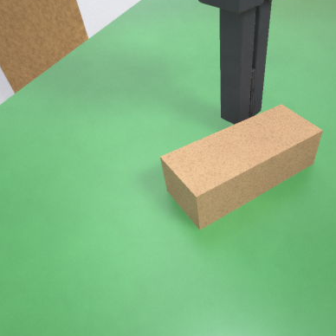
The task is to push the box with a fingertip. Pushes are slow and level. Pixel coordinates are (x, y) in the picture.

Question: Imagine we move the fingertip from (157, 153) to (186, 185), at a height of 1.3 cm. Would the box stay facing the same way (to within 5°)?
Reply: No
